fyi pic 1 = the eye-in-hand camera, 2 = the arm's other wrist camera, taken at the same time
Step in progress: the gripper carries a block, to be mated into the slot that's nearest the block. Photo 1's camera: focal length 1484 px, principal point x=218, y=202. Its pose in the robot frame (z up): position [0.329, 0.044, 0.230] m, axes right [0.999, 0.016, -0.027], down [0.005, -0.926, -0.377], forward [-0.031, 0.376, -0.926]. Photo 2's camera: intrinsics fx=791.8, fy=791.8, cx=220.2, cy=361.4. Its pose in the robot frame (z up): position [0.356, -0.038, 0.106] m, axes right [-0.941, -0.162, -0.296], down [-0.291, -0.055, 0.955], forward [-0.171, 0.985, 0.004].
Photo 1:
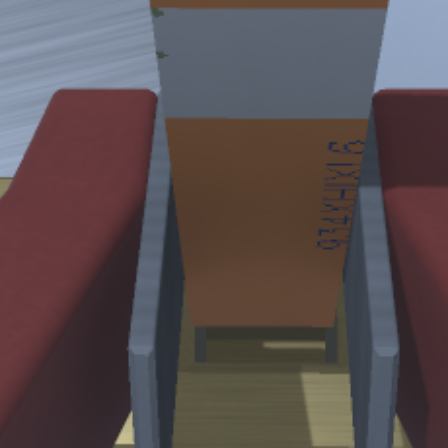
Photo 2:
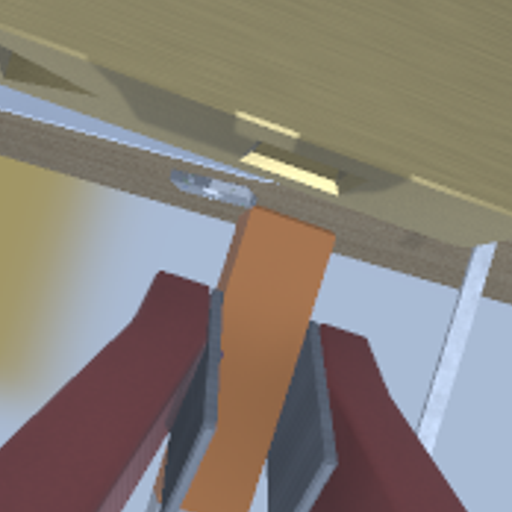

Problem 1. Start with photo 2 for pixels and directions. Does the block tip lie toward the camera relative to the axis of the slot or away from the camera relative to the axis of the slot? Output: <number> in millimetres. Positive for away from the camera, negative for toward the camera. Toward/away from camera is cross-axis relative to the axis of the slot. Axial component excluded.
+0.1

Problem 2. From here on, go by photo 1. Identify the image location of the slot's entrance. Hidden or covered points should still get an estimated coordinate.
x=266, y=302

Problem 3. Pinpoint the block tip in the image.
x=262, y=275

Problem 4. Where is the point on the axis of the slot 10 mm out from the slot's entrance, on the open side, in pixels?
x=266, y=273

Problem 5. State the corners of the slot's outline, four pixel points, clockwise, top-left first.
x=196, y=248, x=337, y=249, x=338, y=358, x=193, y=357

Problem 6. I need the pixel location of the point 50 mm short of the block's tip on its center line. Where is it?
x=266, y=57

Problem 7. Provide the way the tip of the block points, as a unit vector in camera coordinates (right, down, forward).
[0.02, 0.38, 0.93]

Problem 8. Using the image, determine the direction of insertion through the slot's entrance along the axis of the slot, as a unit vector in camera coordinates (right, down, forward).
[0.03, 0.38, 0.93]

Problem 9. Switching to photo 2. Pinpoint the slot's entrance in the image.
x=300, y=169

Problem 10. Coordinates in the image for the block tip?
x=287, y=221

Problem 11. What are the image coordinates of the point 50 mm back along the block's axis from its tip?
x=199, y=497

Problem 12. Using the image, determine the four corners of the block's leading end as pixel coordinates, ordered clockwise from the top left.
x=245, y=212, x=257, y=204, x=332, y=231, x=315, y=237

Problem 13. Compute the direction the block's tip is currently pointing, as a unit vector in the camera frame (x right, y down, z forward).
[0.30, -0.95, 0.00]

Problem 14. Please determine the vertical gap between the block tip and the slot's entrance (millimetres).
9.2 mm

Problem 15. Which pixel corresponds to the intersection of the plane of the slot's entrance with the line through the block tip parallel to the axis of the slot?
x=303, y=170

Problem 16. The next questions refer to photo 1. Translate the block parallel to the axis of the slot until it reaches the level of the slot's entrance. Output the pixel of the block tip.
x=262, y=302

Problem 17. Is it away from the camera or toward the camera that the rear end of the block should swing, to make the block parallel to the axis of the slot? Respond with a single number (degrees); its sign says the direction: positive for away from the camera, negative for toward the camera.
0.0

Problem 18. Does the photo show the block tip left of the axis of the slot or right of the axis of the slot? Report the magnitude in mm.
left, 0.5 mm
